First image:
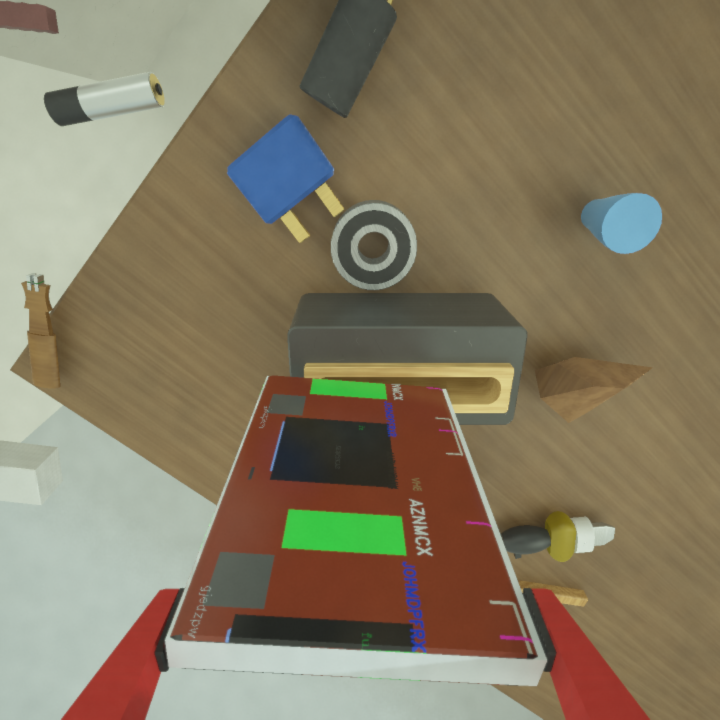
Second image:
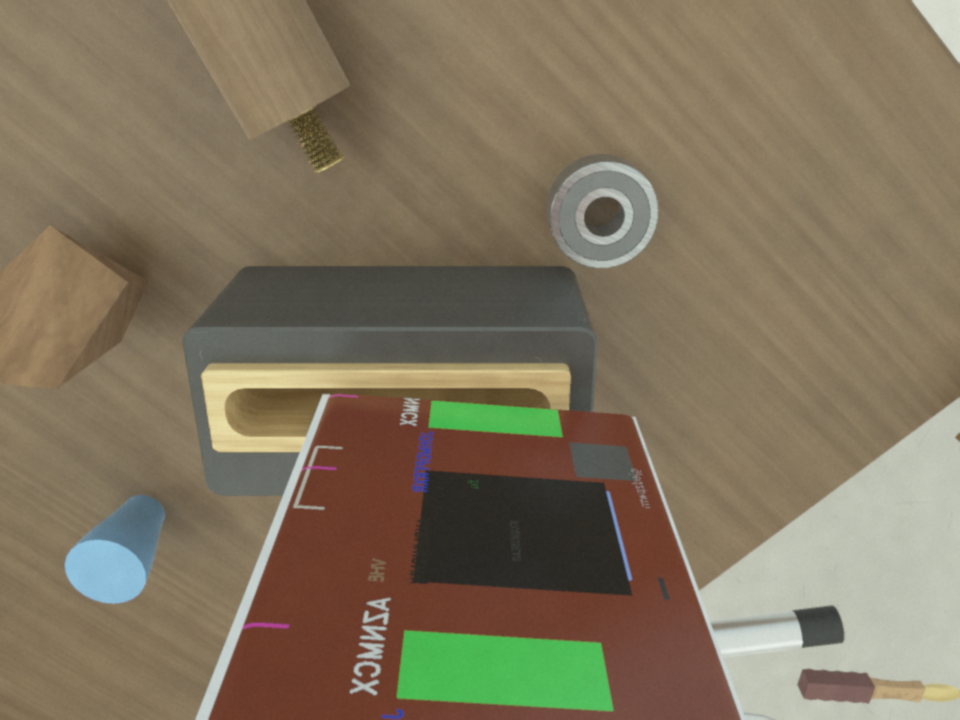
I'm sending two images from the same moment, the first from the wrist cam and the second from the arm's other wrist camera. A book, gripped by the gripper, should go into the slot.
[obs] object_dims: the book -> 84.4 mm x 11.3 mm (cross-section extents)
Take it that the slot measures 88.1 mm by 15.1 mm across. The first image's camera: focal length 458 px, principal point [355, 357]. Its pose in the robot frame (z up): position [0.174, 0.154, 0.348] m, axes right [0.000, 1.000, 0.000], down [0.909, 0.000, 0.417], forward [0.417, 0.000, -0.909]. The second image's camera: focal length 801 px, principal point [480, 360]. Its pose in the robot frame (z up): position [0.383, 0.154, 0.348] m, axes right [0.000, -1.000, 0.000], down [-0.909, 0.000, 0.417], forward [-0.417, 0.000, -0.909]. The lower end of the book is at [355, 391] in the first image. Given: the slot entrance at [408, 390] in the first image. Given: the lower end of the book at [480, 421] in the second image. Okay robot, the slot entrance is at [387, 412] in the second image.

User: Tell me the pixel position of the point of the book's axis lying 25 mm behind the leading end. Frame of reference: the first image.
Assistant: [355, 420]
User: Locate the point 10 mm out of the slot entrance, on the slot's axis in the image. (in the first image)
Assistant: [410, 401]
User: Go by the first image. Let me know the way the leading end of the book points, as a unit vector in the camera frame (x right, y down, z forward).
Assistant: [0.00, -0.42, 0.91]
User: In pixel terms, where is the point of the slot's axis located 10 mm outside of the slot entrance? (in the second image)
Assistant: [383, 431]
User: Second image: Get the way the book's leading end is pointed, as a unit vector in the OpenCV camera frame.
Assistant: [0.00, -0.42, 0.91]
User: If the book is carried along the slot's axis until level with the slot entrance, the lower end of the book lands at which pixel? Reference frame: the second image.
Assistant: [480, 416]
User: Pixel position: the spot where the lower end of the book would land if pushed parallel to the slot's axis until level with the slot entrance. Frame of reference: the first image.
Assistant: [355, 388]
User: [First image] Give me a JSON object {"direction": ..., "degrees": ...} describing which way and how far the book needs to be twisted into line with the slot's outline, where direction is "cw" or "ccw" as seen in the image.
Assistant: {"direction": "ccw", "degrees": 5}
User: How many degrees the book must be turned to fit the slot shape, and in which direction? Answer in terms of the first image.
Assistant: 5° counterclockwise
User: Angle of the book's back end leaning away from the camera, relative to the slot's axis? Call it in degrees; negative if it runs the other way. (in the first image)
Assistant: 0
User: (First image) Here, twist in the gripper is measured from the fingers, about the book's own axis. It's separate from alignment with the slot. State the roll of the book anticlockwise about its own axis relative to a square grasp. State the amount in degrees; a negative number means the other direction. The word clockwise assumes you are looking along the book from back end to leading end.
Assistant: -5
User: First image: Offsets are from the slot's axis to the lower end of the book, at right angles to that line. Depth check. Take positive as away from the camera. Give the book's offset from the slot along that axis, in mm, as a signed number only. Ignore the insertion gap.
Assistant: -4
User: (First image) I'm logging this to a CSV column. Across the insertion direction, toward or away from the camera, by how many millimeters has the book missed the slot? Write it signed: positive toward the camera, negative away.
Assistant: 4
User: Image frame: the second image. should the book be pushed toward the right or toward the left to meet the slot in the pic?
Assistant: toward the left
